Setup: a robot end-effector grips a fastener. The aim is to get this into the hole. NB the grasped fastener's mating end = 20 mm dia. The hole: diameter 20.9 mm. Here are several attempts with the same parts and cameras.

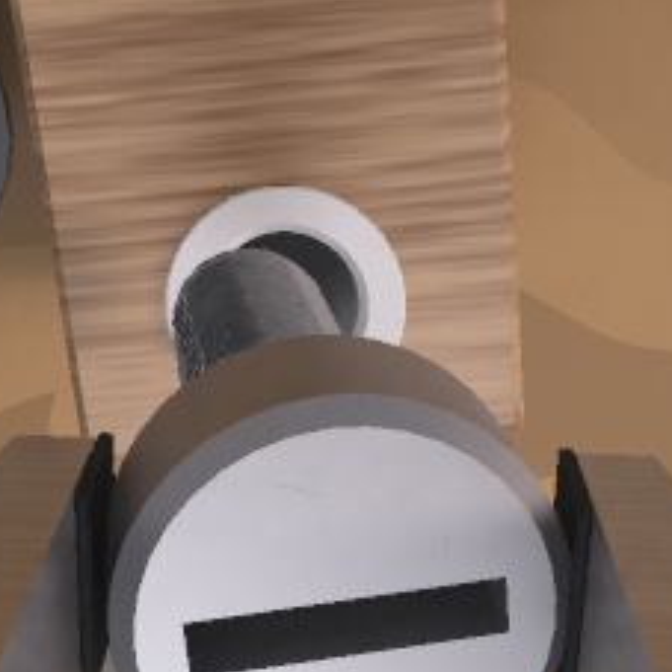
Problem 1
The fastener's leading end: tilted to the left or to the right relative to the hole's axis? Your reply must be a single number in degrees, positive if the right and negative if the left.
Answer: -8
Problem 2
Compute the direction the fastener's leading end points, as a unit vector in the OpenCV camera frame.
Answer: [-0.16, -0.40, 0.90]
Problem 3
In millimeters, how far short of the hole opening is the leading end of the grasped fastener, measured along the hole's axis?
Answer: 23.9 mm

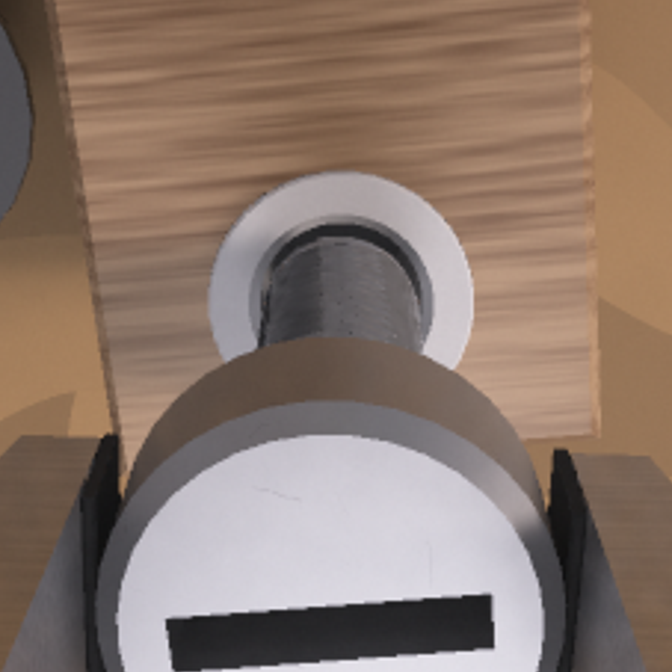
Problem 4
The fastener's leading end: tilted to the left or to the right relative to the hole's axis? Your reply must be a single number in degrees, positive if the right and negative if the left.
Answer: 0
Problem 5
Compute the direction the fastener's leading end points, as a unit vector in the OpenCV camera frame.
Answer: [-0.01, -0.42, 0.91]
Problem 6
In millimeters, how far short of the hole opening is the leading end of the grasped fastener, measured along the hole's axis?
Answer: 1.7 mm

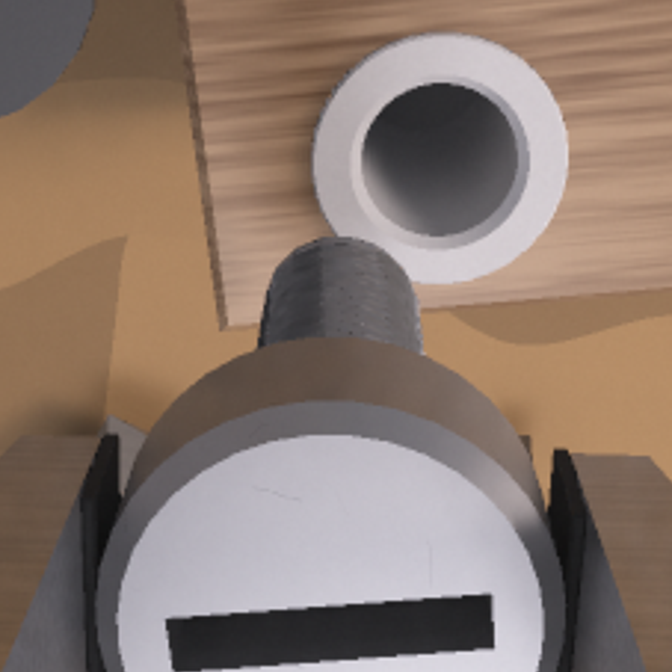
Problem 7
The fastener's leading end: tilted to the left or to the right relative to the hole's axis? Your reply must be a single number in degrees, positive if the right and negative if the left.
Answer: 1
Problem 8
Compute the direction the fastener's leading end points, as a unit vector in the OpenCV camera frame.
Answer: [-0.01, -0.42, 0.91]
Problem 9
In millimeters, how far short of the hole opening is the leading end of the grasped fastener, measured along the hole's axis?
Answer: 17.1 mm

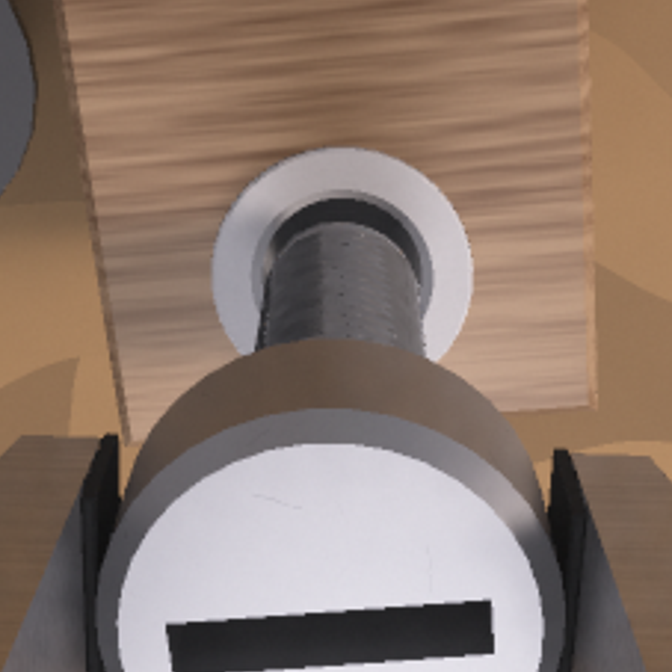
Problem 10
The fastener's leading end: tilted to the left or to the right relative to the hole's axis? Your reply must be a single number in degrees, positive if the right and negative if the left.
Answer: 0
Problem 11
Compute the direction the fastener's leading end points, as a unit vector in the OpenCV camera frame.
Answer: [-0.01, -0.45, 0.89]
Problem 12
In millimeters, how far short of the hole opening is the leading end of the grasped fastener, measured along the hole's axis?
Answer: 6.4 mm
